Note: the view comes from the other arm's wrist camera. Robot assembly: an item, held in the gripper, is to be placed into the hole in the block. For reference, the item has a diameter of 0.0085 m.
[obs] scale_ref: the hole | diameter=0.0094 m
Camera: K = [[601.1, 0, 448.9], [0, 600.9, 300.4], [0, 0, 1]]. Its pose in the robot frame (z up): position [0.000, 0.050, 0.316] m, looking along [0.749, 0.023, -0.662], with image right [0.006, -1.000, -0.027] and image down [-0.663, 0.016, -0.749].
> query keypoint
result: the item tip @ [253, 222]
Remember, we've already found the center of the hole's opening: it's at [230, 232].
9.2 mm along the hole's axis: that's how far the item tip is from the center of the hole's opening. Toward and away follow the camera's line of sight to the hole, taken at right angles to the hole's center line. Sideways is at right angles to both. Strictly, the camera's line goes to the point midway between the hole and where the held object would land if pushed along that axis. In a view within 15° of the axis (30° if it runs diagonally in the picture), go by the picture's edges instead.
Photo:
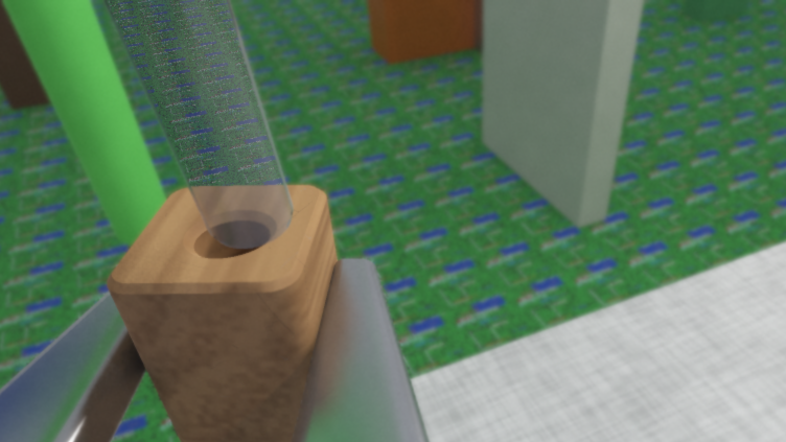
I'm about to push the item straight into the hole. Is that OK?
Not yet. Tilt the item's tail end 5° right and 8° away from the camera, pivoting on its tip. Shift the item 2.6 mm left and 15.2 mm away from the camera. Then slide it straight in.

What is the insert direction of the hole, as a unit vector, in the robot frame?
[-0.05, 0.01, -1.00]

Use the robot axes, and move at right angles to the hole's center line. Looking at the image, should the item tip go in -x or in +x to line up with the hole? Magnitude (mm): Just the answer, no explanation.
+x, 12.9 mm

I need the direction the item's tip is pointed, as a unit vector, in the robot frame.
[0.11, -0.02, -0.99]

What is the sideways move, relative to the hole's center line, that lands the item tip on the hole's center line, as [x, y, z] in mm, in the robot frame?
[12.9, 8.3, -0.6]

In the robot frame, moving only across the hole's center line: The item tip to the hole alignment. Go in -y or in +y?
+y

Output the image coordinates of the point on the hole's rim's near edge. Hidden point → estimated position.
[235, 251]

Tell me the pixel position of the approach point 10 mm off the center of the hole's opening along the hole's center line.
[209, 159]

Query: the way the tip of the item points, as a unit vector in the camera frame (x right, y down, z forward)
[0.05, 0.67, 0.74]

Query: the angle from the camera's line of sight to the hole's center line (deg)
60°

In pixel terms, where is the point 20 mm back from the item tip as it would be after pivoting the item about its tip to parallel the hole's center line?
[195, 3]

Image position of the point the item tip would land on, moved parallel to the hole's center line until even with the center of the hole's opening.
[272, 295]

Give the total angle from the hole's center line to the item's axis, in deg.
9°
